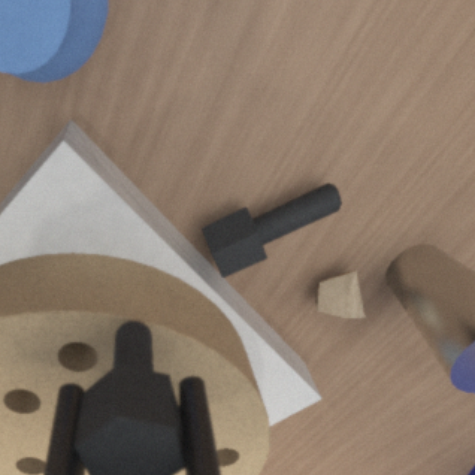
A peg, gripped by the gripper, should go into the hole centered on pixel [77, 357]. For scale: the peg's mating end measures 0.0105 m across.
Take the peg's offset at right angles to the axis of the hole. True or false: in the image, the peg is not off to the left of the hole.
True
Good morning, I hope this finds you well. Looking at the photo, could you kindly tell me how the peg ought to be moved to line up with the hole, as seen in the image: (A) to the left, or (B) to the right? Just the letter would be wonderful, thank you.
A
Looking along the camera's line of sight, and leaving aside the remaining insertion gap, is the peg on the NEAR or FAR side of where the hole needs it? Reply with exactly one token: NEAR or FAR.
NEAR
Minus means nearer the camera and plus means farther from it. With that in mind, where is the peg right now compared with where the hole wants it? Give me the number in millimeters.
-11.2 mm
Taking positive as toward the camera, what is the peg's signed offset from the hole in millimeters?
+11.2 mm
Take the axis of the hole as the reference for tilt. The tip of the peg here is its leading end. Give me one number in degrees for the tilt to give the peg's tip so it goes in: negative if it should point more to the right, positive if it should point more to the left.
+2°
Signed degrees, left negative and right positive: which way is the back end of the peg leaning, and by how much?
-2°
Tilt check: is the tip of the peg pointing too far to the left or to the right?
right
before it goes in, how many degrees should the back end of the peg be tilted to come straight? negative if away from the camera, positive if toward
-7°
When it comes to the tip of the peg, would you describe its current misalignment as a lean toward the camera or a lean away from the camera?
Away
